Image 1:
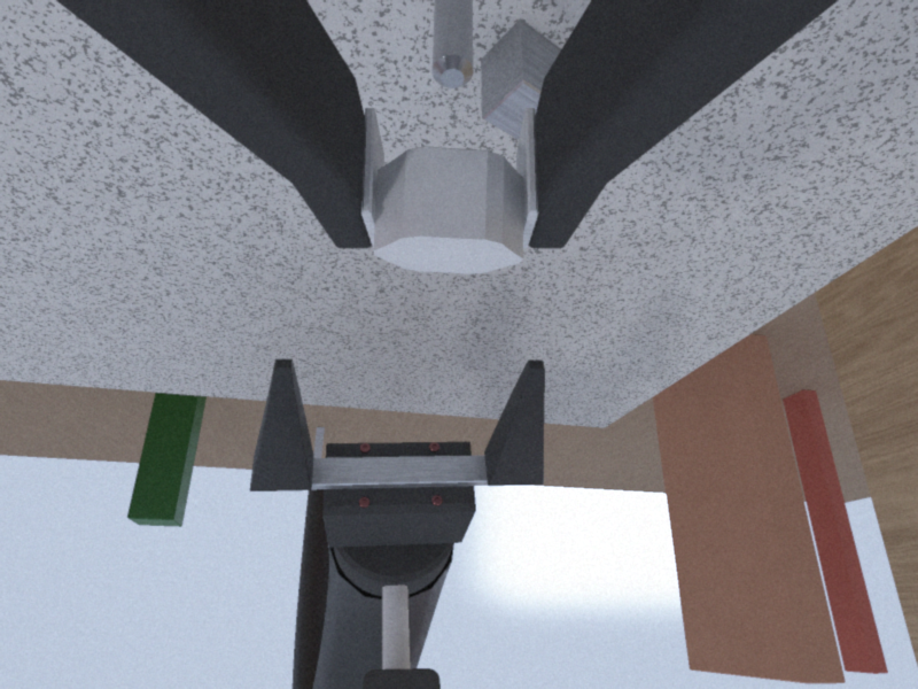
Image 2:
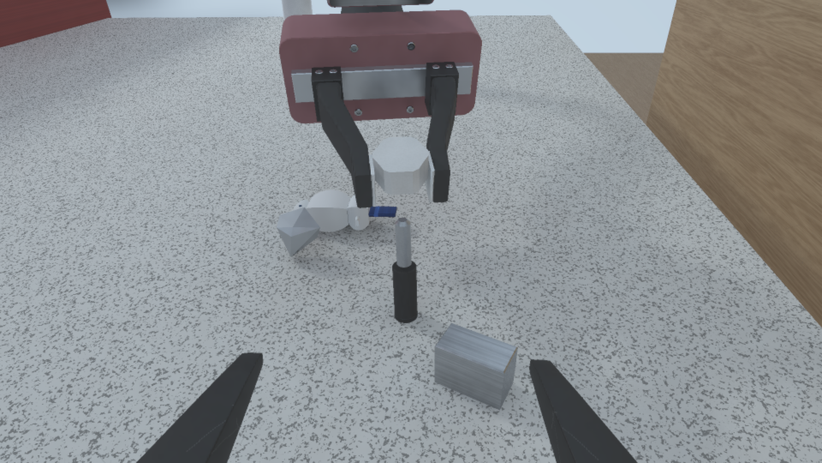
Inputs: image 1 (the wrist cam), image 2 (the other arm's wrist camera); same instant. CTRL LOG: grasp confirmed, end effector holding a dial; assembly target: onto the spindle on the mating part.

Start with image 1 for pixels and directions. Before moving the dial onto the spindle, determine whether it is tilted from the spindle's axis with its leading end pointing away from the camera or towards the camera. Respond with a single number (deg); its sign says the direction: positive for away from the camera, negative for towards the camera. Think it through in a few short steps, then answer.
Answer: If it were straight, the dial would be seen about 50° from end-on
It's seen about 68° from end-on
Its rear end leans 68 - 50 = 18° away from the camera, so its leading end points towards the camera
So: -18
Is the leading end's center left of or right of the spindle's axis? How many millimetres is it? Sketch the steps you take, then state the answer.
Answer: Leading end at [451, 176], spindle at [452, 78]
Gap along the axis ≈ 24.1 mm
Pushed straight on, it lands at [452, 77]
Its miss has a component of 0.0 px right
Scale that way ≈ 5.13 px/mm
Offset = 0.0 / 5.13 = 0.0 mm
So: 0.0 mm
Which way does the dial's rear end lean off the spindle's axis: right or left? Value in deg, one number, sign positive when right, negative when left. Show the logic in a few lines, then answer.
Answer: Leading end at [451, 176]
10 mm back along its center line: [449, 230]
If it were straight, that would be at [450, 222]
The difference has a component of 1.4 px left
At about 5.76 px/mm, that's 1.4 / 5.76 = 0.2 mm
Its rear end leans asin(0.2 / 10) = 1° that way, so its leading end points right
So: -1
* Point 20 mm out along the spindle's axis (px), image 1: [451, 158]
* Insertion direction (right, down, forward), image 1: [0.01, -0.91, 0.42]
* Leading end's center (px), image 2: [401, 176]
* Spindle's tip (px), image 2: [402, 219]
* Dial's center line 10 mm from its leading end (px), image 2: [400, 161]
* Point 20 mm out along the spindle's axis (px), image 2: [401, 184]
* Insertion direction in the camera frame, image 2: [0.02, 0.84, 0.54]
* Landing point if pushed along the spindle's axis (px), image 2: [402, 219]
